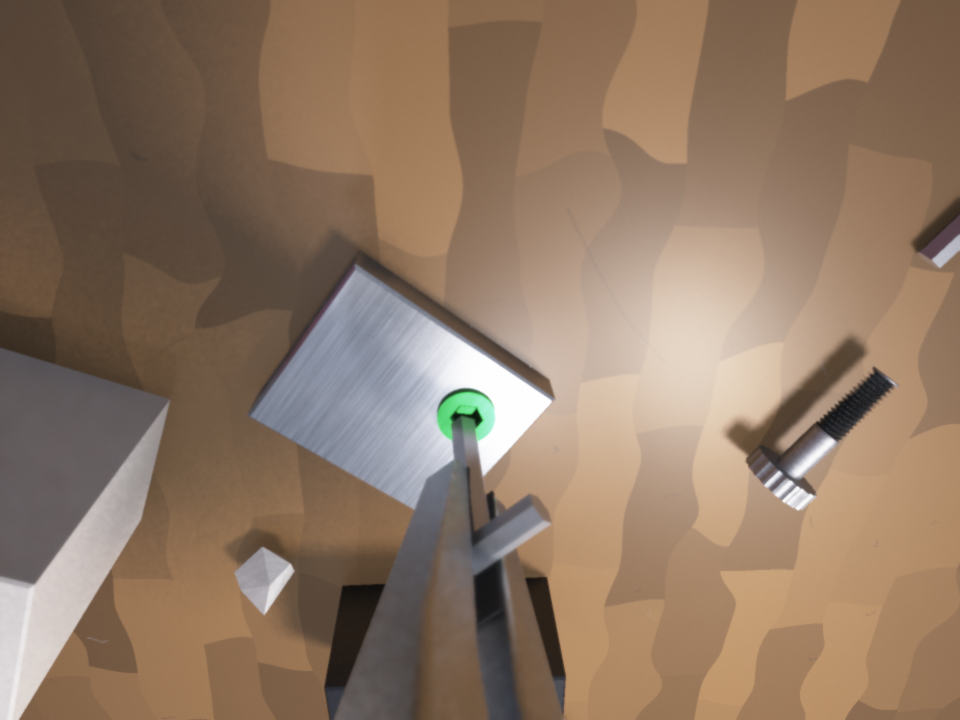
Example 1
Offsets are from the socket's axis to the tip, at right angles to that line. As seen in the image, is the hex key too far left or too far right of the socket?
Too far left

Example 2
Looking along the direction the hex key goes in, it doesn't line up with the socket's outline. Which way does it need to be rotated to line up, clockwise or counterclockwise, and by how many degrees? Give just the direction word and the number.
counterclockwise 13

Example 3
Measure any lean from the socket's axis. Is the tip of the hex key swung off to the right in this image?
No.

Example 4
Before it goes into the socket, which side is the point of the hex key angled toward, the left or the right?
It's angled toward the left.

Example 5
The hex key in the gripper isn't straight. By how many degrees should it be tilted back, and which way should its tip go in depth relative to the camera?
2°, tip away from the camera

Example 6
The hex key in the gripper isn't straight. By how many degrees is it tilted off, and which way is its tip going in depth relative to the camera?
2°, tip toward the camera

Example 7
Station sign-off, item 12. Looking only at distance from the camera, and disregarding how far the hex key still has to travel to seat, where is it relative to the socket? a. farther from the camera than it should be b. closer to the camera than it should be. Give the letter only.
a

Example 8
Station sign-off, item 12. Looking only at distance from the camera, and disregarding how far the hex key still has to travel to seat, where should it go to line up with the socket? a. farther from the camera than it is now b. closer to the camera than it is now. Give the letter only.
b
